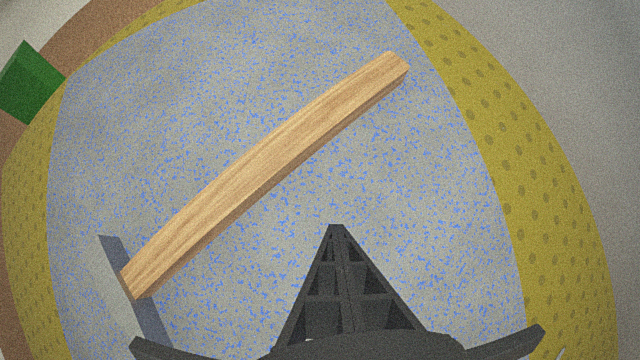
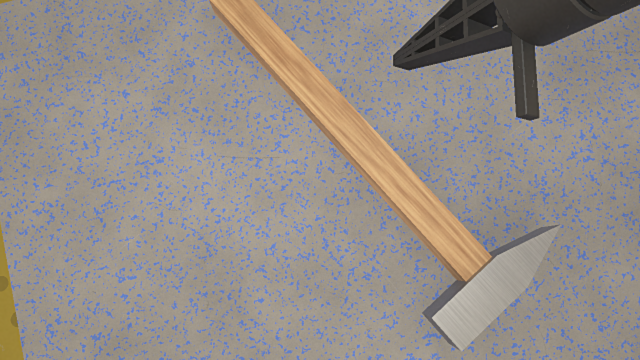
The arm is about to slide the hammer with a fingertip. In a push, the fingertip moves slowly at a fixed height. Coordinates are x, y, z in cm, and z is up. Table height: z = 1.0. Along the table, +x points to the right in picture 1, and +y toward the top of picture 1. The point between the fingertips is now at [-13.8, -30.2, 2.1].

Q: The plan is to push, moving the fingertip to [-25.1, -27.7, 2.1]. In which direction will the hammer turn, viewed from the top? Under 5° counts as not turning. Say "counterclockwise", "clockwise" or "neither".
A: counterclockwise

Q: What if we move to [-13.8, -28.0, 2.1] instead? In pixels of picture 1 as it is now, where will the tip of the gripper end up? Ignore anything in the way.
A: [336, 195]
